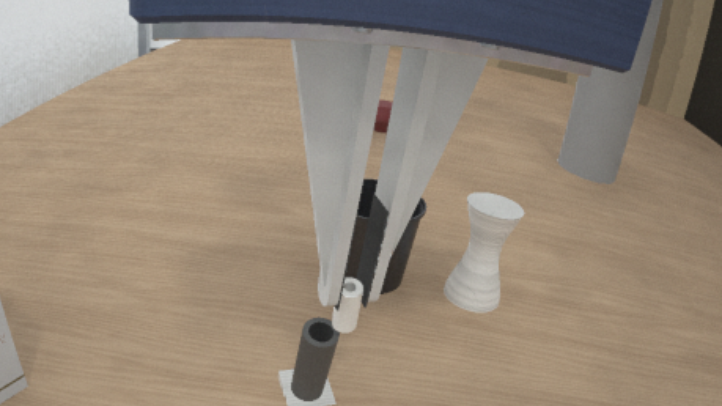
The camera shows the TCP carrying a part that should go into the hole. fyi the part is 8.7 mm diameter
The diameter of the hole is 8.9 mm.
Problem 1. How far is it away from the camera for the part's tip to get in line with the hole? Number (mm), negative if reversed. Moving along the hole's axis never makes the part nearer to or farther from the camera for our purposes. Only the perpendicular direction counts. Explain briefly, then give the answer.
Leading end at (344, 322), hole at (321, 332)
Gap along the axis ≈ 4.6 mm
Pushed straight in, it lands at (341, 331)
Its miss has a component of 6.4 px away from the camera
Scale that way ≈ 2.19 px/mm
Offset = 6.4 / 2.19 = 2.9 mm
=> -2.9
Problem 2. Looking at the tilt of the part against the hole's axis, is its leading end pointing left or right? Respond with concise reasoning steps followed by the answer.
Leading end at (344, 322)
10 mm back along its center line: (347, 304)
If it were straight, that would be at (349, 304)
The difference has a component of 2.3 px left
At about 2.99 px/mm, that's 2.3 / 2.99 = 0.8 mm
Its back end leans asin(0.8 / 10) = 5° that way, so its leading end points right
=> right
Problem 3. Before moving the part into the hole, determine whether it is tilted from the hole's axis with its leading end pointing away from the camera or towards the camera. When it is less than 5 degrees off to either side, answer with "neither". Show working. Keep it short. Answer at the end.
Leading end at (344, 322)
10 mm back along its center line: (347, 304)
If it were straight, that would be at (349, 304)
The difference has a component of 1.0 px towards the camera
At about 2.2 px/mm, that's 1.0 / 2.2 = 0.5 mm
Its back end leans asin(0.5 / 10) = 3° that way, so its leading end points away from the camera
=> neither
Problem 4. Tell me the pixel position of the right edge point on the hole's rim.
(333, 335)
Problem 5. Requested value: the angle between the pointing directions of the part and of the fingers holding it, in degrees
11
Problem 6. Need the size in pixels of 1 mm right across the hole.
2.8
